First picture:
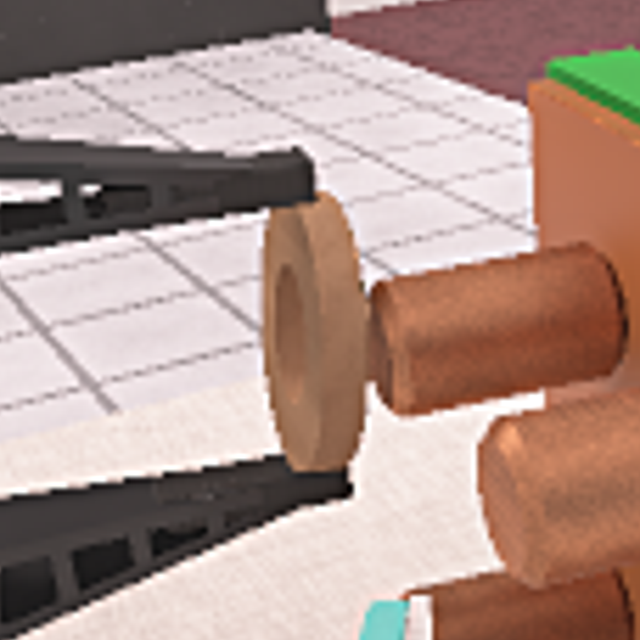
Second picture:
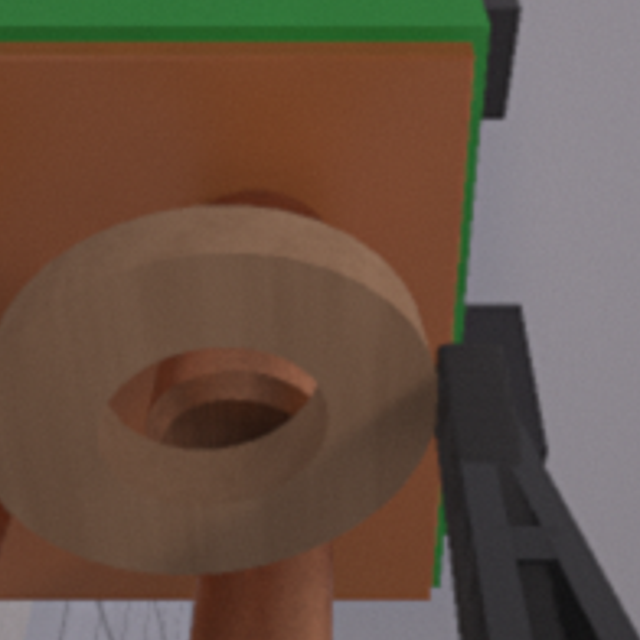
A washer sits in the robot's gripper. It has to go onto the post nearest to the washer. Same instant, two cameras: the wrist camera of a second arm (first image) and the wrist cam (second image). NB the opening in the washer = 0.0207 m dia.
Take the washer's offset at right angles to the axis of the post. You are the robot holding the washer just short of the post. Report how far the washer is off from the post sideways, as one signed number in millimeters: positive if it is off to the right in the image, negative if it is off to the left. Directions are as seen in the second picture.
-3.4 mm
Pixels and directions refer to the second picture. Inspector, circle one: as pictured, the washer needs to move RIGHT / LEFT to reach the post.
Right
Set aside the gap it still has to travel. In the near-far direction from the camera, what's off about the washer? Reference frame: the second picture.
It's too near the camera.
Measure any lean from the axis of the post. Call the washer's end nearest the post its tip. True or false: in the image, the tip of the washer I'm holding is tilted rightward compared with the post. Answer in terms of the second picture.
False
